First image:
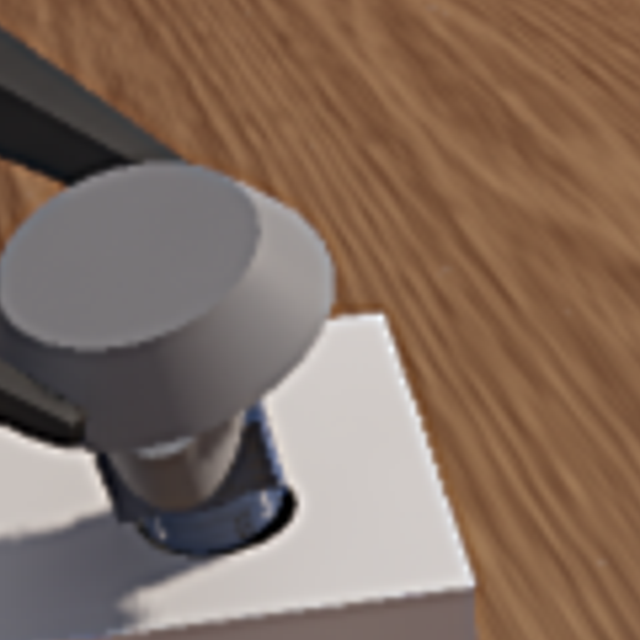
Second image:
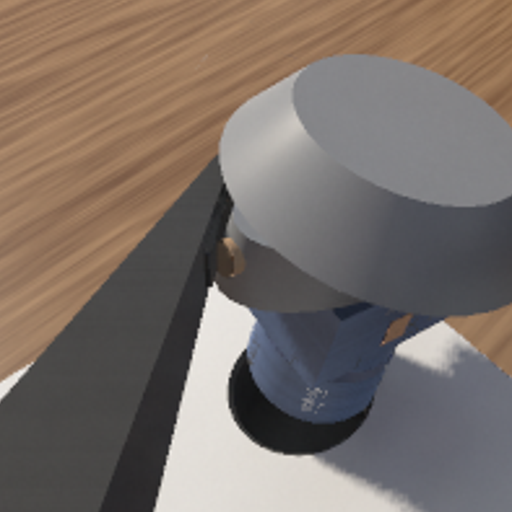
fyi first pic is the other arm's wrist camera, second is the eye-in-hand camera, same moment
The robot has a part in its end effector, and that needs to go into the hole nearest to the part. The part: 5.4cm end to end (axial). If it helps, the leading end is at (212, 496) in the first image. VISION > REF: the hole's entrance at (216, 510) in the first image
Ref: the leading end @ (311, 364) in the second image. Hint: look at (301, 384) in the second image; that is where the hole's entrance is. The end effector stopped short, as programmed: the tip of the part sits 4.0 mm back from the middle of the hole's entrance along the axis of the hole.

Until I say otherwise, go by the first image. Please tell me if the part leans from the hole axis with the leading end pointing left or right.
right
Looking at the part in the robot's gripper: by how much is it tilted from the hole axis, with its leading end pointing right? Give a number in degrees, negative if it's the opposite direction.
+8
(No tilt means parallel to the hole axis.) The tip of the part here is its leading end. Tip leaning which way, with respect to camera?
Away from the camera.
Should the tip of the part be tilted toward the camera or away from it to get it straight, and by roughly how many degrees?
Toward the camera, 16°
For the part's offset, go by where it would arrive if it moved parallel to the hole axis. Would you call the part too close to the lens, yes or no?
Yes
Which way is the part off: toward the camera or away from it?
Toward the camera, 2.1 mm.
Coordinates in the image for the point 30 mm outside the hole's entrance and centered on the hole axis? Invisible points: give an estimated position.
(196, 347)
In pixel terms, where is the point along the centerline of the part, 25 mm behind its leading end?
(175, 390)
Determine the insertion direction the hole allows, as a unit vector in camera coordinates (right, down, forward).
[0.05, 0.74, 0.67]
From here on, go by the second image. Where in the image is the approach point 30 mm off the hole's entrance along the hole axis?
(296, 264)
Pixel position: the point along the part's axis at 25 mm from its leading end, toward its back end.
(353, 261)
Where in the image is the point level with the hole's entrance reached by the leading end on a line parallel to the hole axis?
(312, 379)
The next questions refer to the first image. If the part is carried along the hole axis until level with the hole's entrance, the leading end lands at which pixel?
(214, 517)
